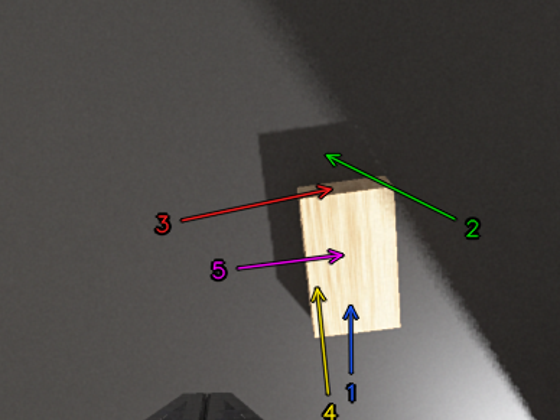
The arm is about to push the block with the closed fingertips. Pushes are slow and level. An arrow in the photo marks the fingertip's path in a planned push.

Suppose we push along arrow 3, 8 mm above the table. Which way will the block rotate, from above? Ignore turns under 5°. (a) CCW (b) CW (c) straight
b
